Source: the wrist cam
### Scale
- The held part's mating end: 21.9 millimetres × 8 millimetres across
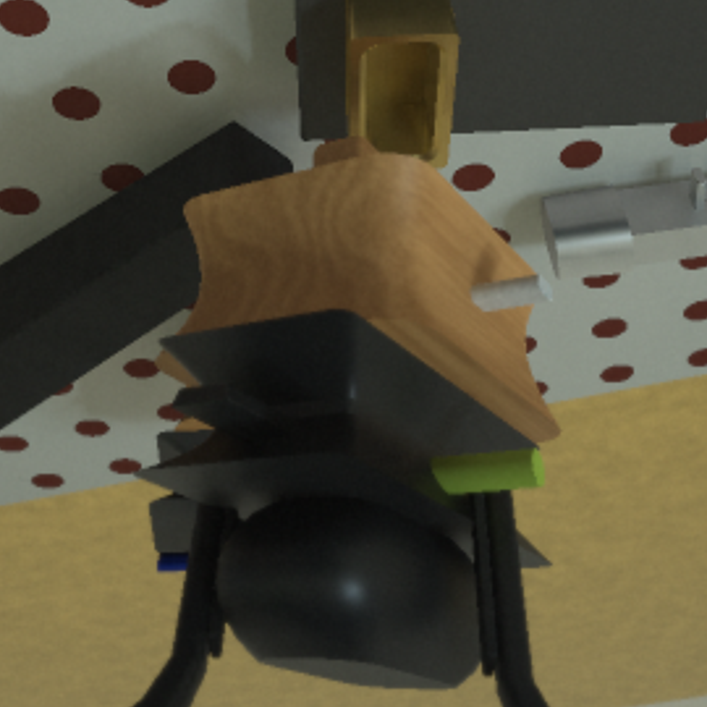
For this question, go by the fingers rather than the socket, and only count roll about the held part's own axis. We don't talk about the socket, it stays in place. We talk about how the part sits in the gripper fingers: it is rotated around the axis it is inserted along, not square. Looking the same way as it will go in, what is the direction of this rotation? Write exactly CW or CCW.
CCW

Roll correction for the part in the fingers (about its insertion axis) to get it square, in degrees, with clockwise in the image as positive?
30°

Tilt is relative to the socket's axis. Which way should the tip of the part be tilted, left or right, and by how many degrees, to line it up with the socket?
Left, 7 degrees

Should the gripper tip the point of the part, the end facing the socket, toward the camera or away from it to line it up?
Away from it

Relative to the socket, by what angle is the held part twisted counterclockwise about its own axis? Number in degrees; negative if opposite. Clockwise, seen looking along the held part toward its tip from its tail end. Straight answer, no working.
+30

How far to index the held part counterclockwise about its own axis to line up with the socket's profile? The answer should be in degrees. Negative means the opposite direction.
-30

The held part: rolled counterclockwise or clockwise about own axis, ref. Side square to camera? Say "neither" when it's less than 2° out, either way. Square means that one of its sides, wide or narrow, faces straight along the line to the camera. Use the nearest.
Counterclockwise

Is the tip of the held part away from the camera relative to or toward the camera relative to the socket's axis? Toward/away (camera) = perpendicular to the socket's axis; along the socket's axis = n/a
Away

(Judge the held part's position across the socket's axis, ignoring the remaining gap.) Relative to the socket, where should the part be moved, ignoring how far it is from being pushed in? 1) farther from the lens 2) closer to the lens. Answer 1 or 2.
2
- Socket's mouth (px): (401, 107)
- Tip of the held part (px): (372, 173)
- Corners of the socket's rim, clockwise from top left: (366, 49), (442, 46), (433, 159), (365, 162)
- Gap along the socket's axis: 7.7 mm
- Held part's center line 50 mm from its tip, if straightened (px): (416, 603)
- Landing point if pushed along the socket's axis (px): (368, 131)
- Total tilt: 12°
